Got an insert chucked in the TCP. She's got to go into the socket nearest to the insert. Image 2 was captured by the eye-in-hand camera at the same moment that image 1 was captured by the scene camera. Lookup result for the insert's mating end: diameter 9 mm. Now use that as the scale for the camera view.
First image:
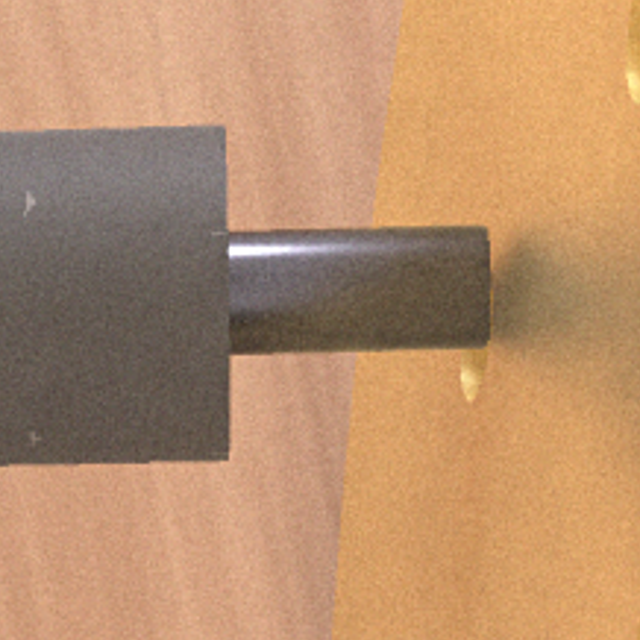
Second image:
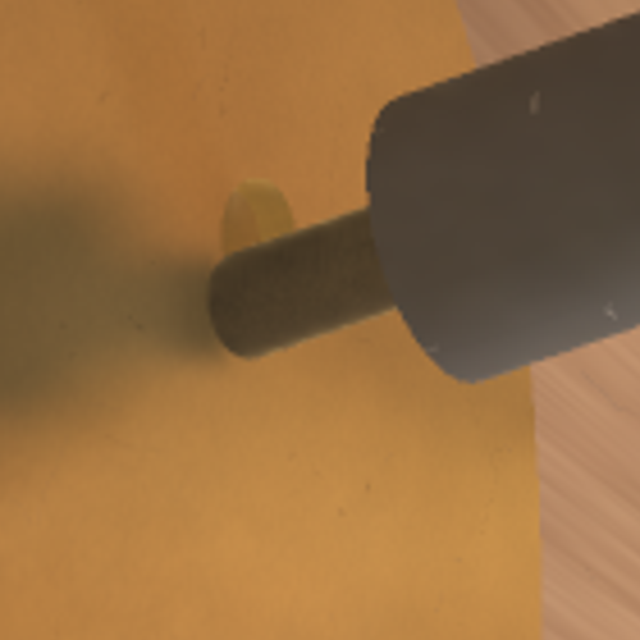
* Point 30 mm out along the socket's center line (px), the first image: x=65, y=297
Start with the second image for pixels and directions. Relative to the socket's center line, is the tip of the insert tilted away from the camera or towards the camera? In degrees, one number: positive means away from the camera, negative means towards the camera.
-5
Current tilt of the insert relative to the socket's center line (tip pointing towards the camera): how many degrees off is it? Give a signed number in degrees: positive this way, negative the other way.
5
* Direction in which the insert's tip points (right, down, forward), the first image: [0.99, -0.01, -0.16]
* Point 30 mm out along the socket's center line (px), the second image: x=579, y=177
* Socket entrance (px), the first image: x=476, y=330
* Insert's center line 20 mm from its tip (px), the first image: x=204, y=293
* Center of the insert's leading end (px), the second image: x=239, y=307
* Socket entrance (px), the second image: x=259, y=236
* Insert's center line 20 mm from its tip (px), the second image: x=462, y=229
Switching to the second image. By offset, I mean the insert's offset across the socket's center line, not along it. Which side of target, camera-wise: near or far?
Near.
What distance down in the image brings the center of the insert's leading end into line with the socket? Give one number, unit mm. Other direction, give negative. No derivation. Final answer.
-6
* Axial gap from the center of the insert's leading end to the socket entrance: 1 mm
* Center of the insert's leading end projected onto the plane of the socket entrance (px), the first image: x=500, y=287
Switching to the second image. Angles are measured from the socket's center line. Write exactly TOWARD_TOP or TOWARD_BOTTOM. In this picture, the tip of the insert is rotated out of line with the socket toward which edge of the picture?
TOWARD_BOTTOM
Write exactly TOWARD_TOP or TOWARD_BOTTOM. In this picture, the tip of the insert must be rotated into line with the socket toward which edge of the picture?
TOWARD_TOP
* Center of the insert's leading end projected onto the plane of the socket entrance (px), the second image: x=229, y=309
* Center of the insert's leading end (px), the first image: x=487, y=286
